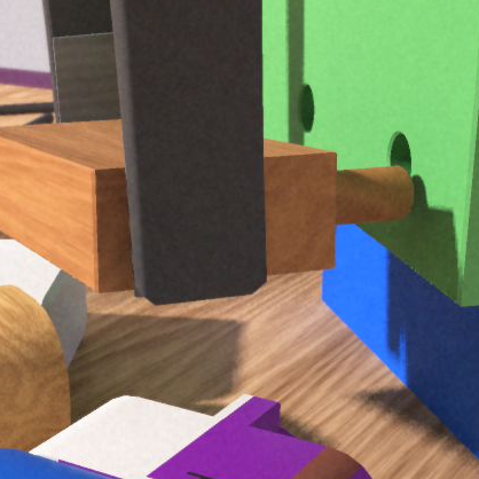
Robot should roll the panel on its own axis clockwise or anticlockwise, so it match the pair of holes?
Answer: clockwise
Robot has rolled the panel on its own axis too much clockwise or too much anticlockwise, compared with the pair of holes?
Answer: anticlockwise
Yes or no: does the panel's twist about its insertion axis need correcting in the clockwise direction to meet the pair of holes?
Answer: Yes
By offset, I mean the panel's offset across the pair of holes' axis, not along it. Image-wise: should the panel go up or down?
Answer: Up
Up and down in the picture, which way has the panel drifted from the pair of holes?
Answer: Down
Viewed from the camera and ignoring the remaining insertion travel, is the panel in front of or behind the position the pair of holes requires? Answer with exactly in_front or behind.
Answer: in_front
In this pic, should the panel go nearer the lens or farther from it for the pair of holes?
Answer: Farther
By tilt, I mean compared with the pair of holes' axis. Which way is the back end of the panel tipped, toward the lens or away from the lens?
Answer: Toward the lens
